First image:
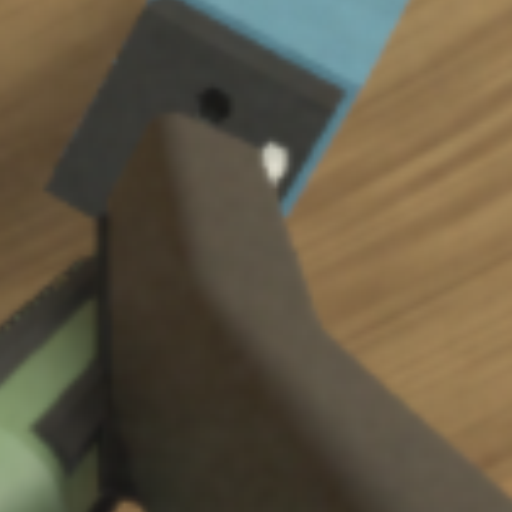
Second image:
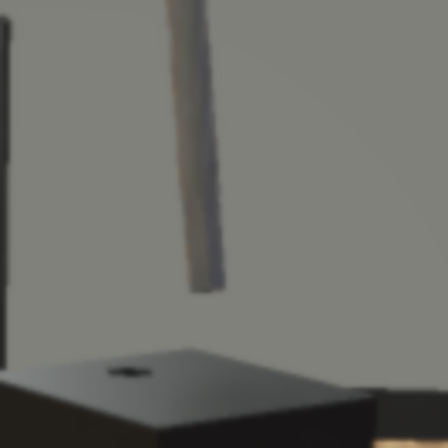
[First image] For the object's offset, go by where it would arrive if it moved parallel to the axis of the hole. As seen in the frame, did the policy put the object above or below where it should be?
Below

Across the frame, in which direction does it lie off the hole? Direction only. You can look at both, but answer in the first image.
right

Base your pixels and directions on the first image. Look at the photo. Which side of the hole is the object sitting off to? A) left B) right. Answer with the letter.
B

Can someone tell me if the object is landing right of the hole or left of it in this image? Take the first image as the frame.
It's landing right of it.

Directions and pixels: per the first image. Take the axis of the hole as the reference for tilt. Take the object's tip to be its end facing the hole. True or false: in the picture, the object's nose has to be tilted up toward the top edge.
True

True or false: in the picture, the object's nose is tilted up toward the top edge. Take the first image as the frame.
False

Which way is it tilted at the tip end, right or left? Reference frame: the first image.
left
